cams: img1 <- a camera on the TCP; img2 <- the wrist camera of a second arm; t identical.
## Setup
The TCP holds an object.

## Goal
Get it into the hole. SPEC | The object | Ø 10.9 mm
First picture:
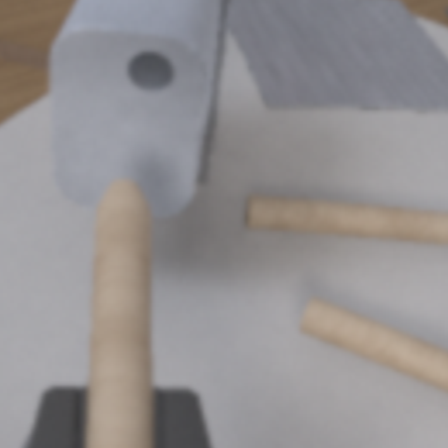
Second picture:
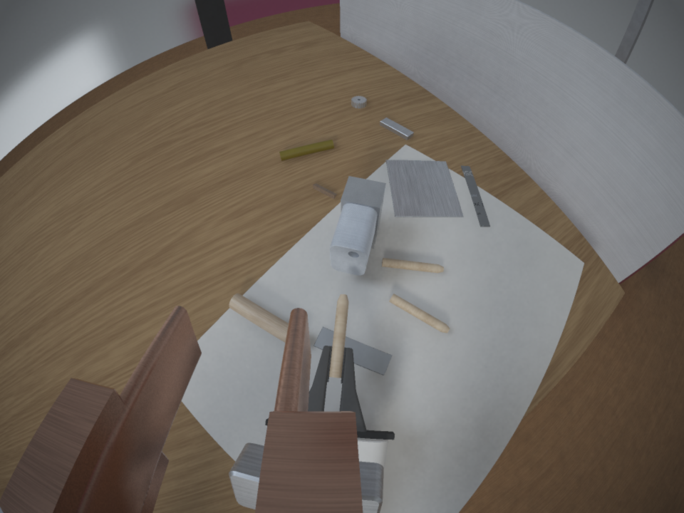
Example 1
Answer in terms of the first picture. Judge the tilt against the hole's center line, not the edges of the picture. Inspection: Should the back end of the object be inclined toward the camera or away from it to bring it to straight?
The back end should be inclined 5° toward the camera.
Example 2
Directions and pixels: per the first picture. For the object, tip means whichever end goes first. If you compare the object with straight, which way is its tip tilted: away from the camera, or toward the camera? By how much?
Toward the camera, 5 degrees
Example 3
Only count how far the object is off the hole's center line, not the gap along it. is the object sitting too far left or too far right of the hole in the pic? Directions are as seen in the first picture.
too far right
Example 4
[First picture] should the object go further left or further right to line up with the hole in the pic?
further left
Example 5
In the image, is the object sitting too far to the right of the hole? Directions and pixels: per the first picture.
Yes
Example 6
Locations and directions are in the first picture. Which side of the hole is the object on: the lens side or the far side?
the far side
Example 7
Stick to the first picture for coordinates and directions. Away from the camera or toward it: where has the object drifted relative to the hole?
Away from it
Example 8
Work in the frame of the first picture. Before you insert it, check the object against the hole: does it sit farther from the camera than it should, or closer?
Farther
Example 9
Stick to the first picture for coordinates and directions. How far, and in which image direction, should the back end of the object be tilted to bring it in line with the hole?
10° to the left
